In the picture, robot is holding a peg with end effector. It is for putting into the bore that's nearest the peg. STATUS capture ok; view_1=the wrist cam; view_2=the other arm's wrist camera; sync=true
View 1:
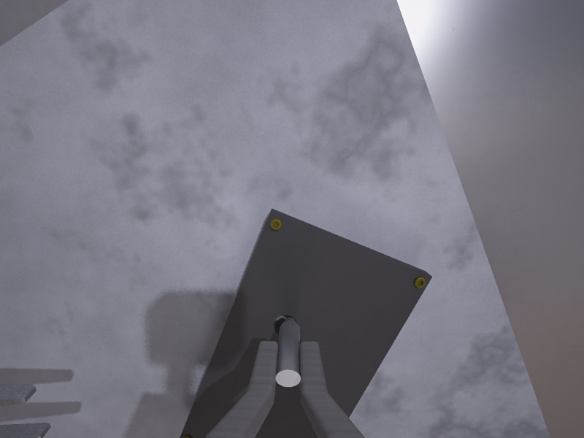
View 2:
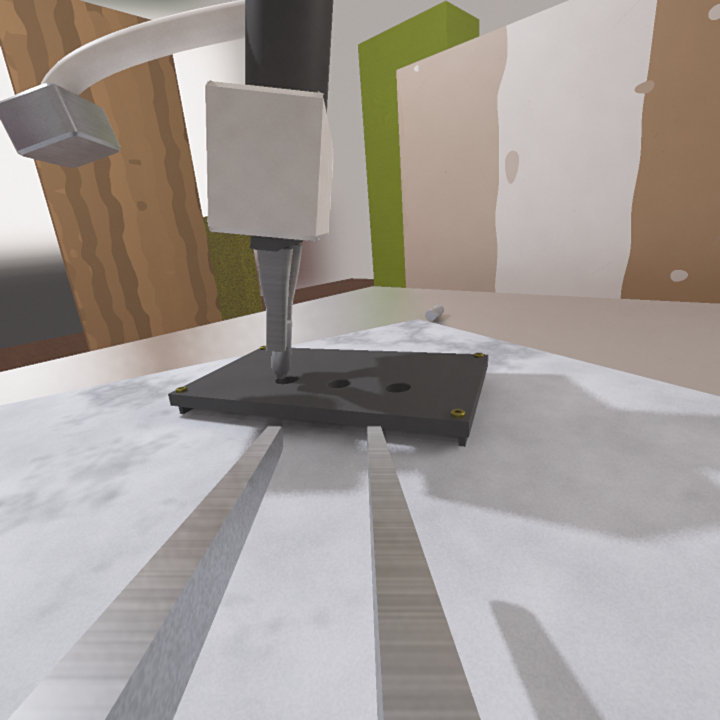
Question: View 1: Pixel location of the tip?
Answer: [290, 320]
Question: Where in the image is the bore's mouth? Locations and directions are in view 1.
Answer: [285, 325]
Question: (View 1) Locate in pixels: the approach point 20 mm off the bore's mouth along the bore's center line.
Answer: [283, 350]
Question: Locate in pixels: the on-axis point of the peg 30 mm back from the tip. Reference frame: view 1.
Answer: [288, 367]
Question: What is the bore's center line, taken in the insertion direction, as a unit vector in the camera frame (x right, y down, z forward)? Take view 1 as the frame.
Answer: [0.01, -0.23, 0.97]
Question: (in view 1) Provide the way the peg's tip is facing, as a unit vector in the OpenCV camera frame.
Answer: [0.01, -0.38, 0.92]
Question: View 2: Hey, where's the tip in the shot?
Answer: [280, 377]
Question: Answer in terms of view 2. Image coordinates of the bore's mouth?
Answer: [287, 379]
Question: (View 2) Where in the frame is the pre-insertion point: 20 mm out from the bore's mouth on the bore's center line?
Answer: [282, 348]
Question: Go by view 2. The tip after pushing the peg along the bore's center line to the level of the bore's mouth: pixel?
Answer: [280, 378]
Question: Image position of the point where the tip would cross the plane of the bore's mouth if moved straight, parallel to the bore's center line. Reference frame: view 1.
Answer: [290, 319]
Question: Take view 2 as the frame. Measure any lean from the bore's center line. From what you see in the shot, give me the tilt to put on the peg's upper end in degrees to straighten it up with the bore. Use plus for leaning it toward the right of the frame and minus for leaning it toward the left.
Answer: -9.2°
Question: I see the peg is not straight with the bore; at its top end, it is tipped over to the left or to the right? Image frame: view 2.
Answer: It is tipped to the right.
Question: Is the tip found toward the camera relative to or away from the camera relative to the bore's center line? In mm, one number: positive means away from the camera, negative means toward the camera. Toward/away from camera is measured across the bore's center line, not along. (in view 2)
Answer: 3.6
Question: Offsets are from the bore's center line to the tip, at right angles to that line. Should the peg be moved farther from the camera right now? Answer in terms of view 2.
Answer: No
